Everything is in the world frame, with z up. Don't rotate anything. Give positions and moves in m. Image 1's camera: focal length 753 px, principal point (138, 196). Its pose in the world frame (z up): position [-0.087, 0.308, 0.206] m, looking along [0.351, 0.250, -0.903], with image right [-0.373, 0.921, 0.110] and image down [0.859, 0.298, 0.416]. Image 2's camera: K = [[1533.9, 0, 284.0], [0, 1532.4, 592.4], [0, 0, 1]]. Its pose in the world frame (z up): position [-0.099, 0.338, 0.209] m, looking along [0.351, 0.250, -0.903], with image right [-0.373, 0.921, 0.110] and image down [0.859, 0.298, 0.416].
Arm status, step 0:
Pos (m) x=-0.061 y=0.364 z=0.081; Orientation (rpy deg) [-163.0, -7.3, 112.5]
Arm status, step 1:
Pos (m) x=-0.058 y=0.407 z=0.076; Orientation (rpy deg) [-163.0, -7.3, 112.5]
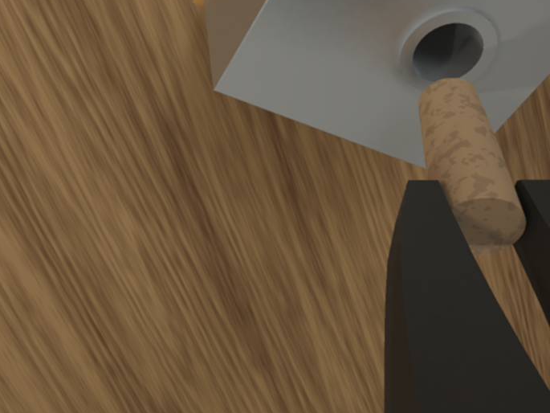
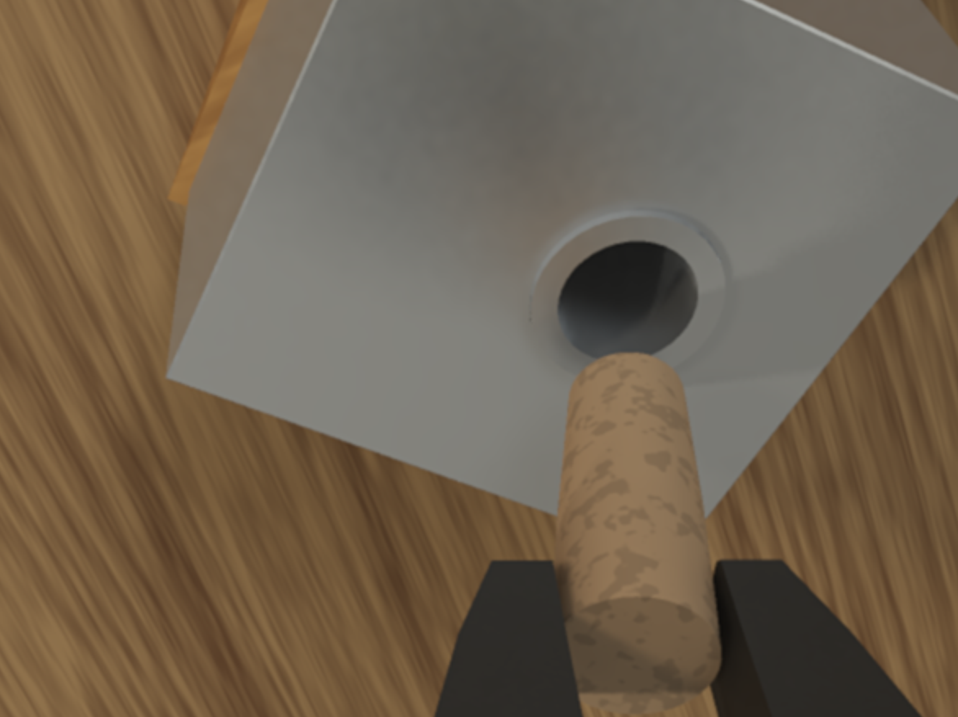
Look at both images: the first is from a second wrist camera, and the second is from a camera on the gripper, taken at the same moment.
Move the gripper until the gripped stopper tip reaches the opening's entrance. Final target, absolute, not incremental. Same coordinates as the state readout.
x=-0.067 y=0.404 z=0.071

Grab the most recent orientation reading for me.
[-163.0, -7.3, 112.5]

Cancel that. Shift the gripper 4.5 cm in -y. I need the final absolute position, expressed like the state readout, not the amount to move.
x=-0.058 y=0.362 z=0.076
